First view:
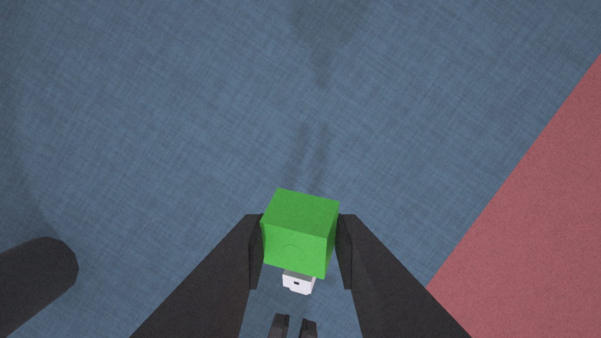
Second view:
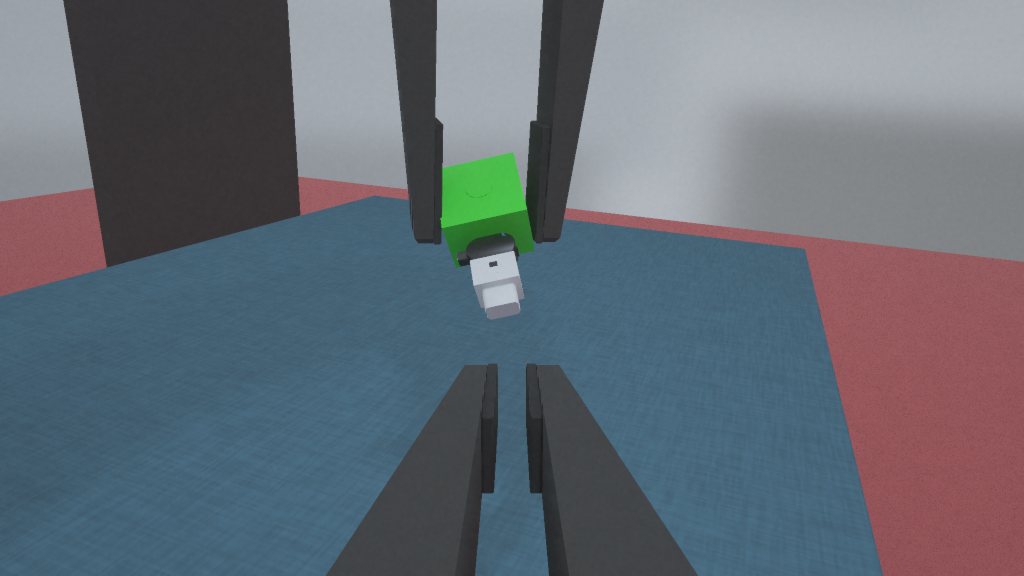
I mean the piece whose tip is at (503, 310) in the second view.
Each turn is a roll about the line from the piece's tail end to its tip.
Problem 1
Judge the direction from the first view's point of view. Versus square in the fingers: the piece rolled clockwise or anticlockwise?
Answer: Clockwise

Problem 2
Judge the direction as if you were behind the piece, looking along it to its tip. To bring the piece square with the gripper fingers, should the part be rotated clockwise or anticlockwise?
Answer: Anticlockwise
